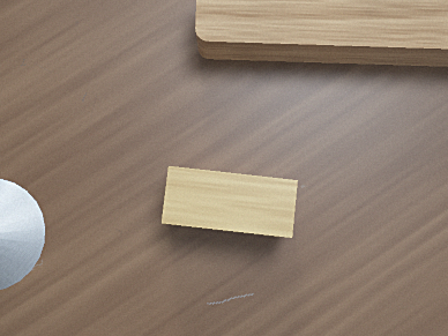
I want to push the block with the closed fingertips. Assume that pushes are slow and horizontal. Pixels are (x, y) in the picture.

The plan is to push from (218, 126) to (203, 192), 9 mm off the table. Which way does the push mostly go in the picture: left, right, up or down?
down

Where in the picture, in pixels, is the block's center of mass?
(229, 202)

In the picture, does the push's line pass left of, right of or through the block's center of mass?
Left of it

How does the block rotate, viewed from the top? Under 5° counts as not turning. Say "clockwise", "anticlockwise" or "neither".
anticlockwise
